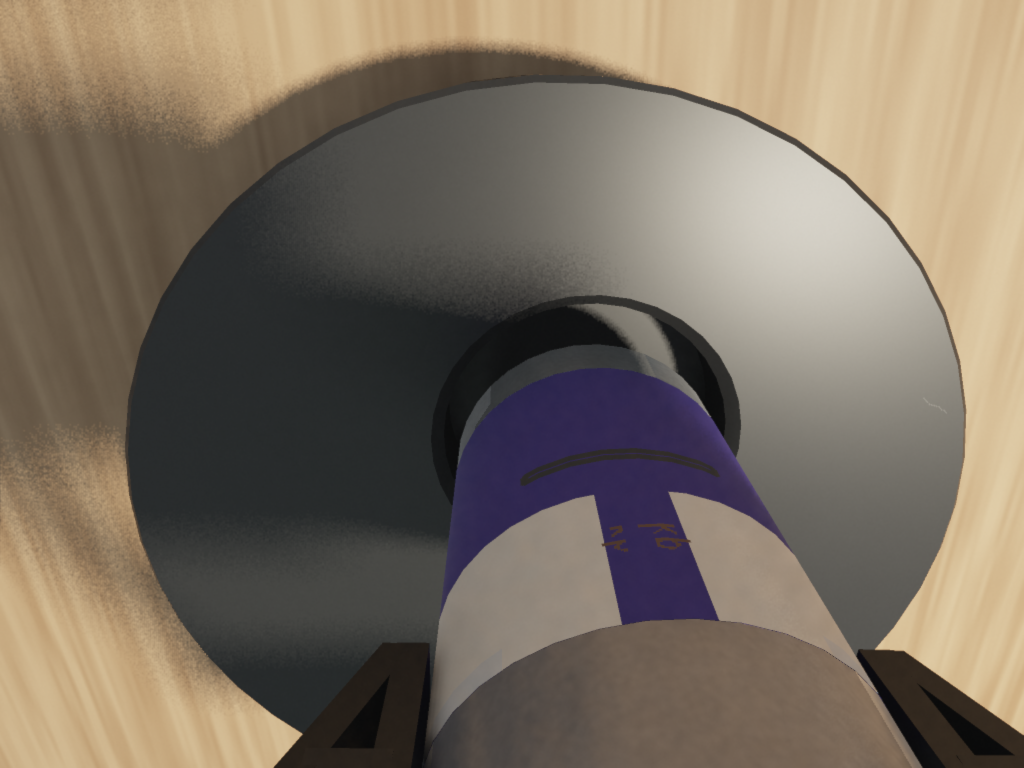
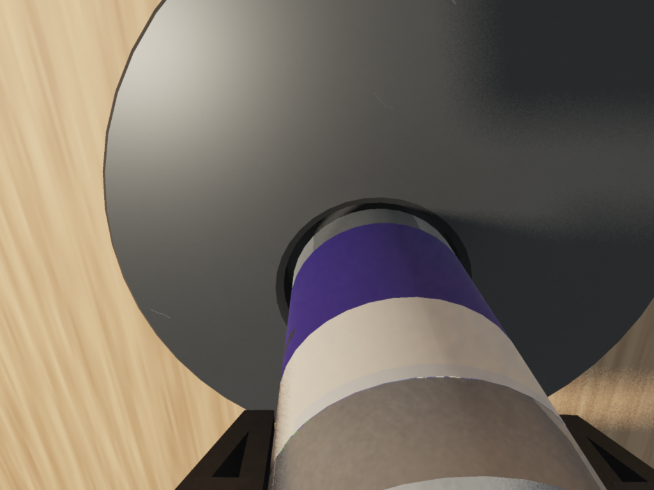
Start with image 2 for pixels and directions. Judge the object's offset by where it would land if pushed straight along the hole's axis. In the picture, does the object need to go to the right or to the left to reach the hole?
It needs to go to the left.
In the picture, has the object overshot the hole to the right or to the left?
It has overshot to the right.
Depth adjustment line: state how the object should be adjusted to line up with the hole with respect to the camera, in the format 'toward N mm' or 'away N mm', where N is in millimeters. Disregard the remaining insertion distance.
away 2.5 mm
